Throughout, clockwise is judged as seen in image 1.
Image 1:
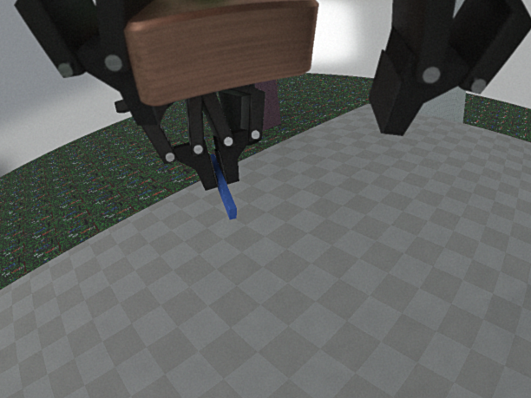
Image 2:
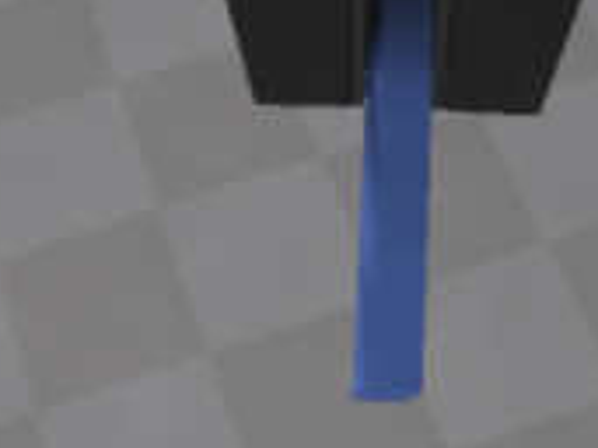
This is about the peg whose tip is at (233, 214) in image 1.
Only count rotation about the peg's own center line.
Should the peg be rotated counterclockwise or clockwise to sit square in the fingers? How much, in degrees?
7 degrees counterclockwise
